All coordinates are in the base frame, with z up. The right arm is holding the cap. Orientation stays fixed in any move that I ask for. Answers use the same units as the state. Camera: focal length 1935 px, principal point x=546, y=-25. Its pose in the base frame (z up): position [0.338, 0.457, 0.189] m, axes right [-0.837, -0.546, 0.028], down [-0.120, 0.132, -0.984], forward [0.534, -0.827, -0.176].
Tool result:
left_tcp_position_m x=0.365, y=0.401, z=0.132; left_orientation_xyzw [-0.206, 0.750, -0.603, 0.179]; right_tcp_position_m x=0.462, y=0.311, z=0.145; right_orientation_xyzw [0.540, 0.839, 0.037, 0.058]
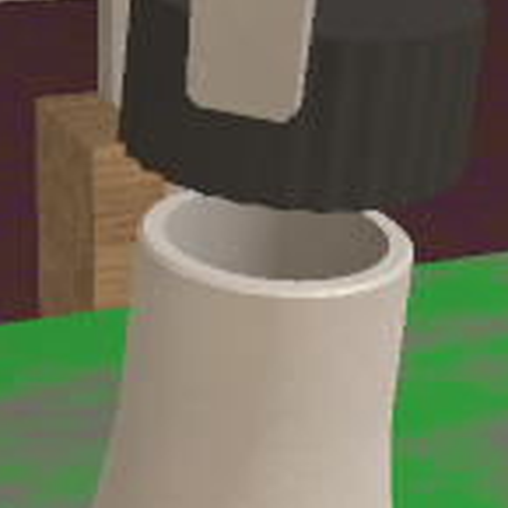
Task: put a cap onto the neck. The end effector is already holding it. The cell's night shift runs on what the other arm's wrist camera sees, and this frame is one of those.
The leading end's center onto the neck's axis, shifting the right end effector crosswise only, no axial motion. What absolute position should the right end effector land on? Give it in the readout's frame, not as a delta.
x=0.462, y=0.311, z=0.145
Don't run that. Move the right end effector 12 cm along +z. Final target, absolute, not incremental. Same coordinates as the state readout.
x=0.462, y=0.311, z=0.265
